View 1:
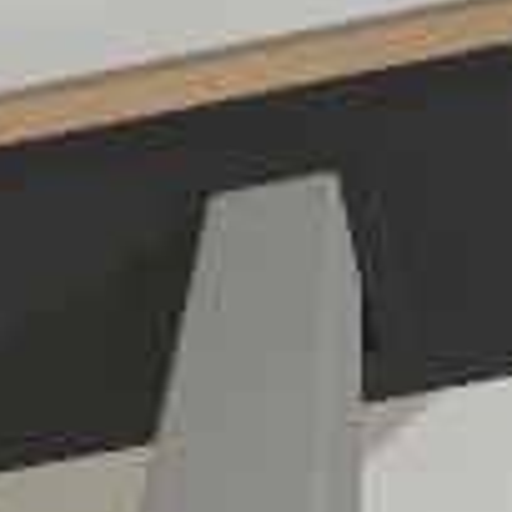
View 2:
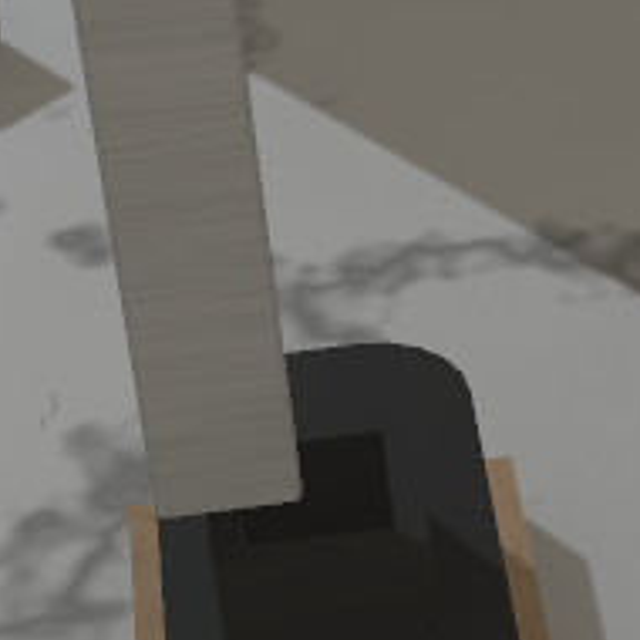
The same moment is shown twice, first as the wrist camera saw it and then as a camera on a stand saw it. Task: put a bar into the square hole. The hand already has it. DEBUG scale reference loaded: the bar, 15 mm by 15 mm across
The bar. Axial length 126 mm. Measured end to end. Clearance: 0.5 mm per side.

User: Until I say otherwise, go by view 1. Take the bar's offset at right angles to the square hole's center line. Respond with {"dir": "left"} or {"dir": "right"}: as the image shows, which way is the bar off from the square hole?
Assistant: {"dir": "left"}
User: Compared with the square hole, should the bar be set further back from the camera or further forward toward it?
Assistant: Further back
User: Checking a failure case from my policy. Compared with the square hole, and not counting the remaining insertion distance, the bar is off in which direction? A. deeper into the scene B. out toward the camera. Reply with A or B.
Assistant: B
